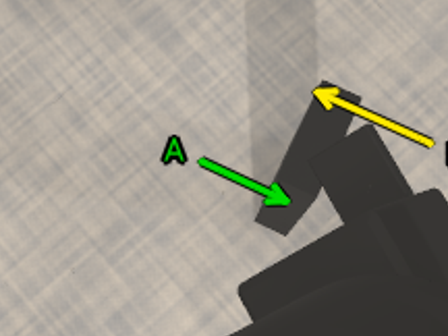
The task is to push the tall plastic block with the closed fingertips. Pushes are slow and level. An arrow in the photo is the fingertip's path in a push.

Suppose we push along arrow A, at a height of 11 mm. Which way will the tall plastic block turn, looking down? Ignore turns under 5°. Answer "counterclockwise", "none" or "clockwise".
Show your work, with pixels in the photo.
The push goes from (202, 161) to (285, 200).
In the photo, it goes mostly right.
The center of mass is at (302, 166). Projected to the push's height, it's at (291, 184).
The push's line passes below the center of mass.
Pushing right, below the center of mass, turns it counterclockwise.
Answer: counterclockwise
